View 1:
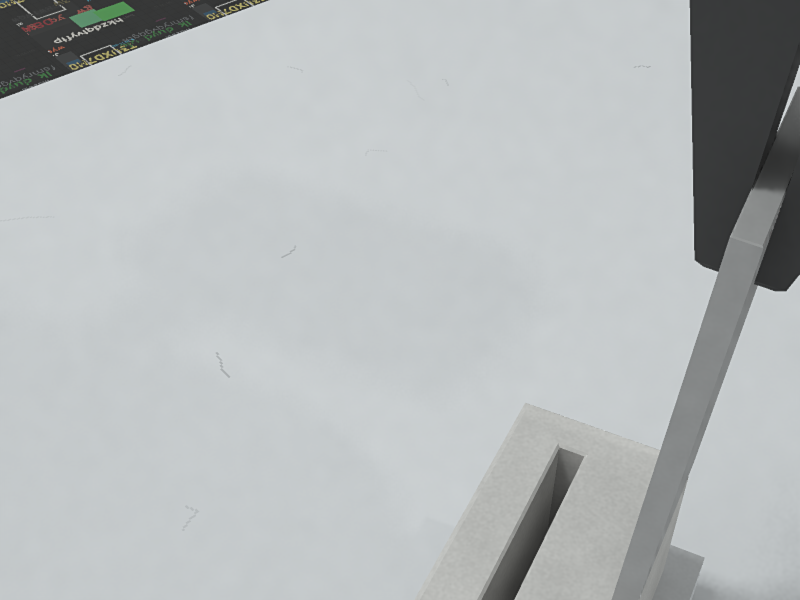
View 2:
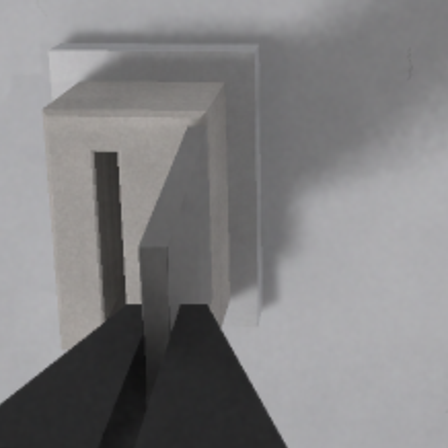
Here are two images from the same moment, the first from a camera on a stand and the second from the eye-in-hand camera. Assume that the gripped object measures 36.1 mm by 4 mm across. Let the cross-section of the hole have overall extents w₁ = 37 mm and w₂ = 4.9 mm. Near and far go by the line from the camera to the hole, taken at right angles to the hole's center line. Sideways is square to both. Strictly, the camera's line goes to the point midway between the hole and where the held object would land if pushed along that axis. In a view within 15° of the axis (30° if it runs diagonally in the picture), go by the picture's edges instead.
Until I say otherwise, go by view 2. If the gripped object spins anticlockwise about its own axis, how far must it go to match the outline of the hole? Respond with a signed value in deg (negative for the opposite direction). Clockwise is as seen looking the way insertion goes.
0

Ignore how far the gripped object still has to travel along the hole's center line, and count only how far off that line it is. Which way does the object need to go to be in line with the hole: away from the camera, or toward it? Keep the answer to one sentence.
It needs to go away from the camera.

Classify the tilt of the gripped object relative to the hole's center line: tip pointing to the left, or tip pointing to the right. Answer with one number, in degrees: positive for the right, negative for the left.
-3

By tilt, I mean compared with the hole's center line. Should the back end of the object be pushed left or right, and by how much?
Left, 3°

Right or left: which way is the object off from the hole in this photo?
It's off to the right.
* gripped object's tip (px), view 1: (653, 531)
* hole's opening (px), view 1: (535, 522)
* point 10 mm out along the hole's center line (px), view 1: (540, 486)
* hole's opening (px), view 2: (110, 240)
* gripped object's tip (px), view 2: (200, 214)
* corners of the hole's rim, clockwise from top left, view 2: (93, 152), (117, 152), (127, 323), (104, 323)
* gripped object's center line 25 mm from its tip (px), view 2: (190, 251)
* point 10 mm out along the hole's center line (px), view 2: (100, 254)
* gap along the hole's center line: 1 mm
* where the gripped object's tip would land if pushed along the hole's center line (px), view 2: (201, 212)
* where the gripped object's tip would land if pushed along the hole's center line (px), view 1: (652, 536)

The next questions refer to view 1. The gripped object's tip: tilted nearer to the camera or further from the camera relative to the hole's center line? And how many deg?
1 degree further
